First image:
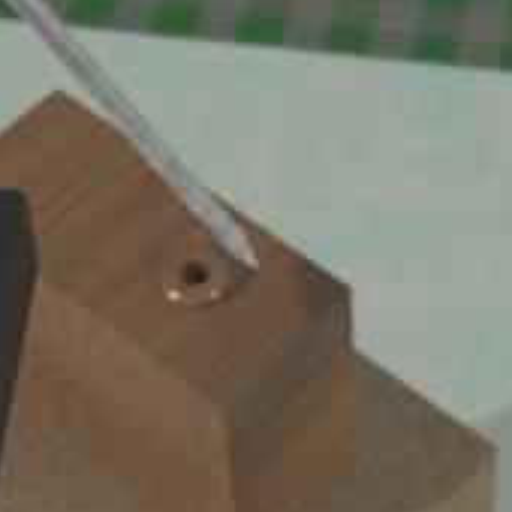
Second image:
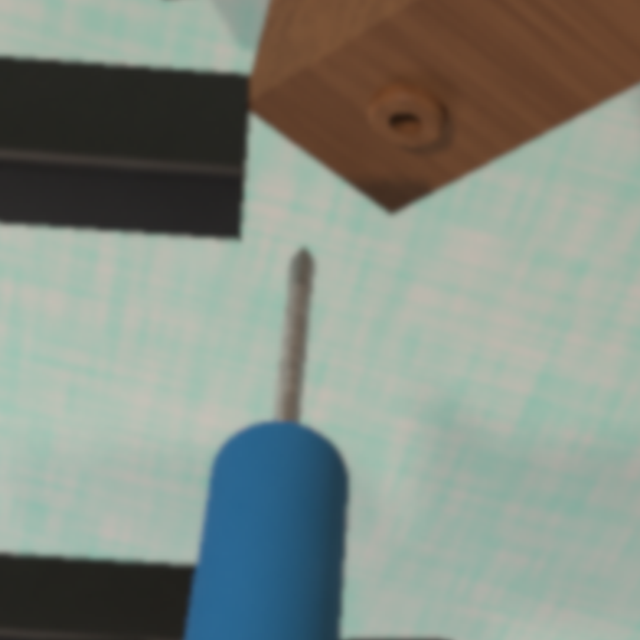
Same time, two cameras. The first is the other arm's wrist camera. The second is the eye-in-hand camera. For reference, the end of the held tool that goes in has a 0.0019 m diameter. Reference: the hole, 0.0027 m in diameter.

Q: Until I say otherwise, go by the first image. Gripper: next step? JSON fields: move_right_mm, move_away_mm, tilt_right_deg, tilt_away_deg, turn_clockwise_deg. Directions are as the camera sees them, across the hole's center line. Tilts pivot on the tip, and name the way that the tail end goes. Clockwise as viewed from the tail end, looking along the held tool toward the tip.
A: {"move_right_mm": -5.1, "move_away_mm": 6.9, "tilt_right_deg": 28, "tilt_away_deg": -12, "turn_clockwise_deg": 0}

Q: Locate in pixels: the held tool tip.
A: [256, 267]

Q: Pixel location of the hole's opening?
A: [195, 272]

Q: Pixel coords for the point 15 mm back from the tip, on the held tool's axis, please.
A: [153, 147]

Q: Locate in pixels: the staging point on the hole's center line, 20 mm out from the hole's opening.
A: [176, 119]

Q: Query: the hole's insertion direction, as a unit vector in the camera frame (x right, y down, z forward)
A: [0.00, 0.69, 0.73]

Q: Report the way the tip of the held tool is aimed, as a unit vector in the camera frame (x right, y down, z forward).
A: [0.49, 0.67, 0.56]

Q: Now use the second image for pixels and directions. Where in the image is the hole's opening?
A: [405, 123]

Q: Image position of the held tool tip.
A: [304, 247]

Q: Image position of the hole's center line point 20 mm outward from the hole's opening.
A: [359, 334]

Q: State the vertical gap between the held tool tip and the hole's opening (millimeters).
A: 8.8

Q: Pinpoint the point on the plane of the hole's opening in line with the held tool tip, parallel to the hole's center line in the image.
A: [325, 159]

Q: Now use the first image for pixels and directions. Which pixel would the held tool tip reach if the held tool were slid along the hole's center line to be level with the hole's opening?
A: [262, 331]
